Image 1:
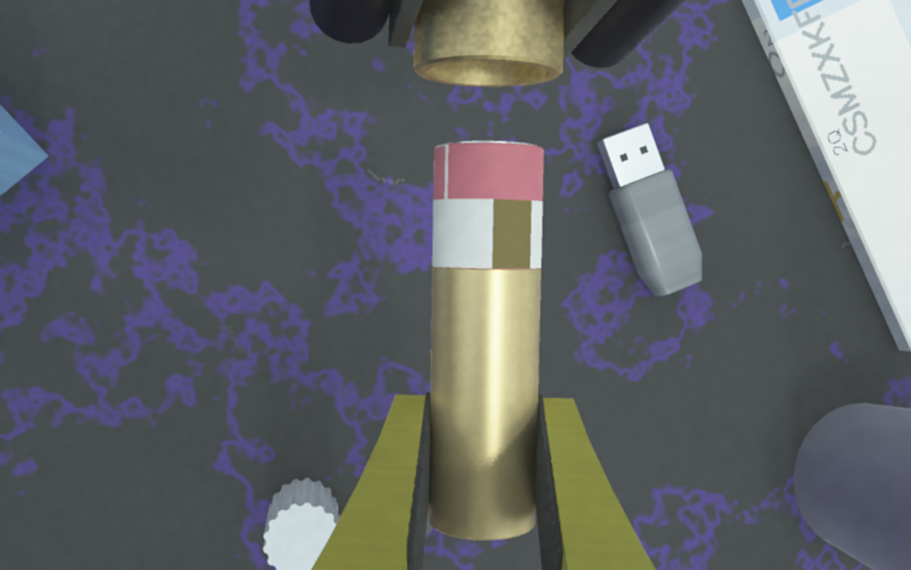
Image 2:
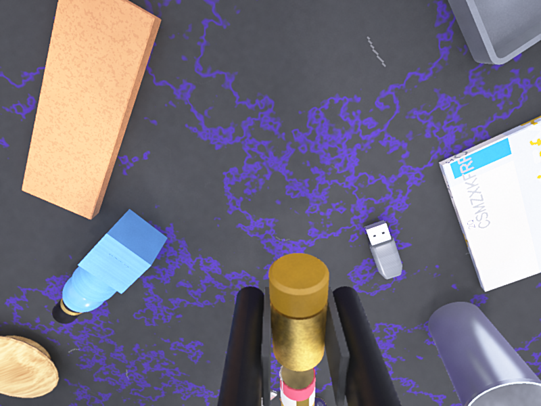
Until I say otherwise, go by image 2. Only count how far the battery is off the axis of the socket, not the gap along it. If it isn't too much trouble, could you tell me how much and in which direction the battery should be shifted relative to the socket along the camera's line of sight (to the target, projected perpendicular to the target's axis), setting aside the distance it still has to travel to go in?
4 mm away from the camera
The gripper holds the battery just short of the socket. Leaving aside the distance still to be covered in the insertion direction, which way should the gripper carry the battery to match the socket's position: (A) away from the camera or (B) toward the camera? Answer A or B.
A
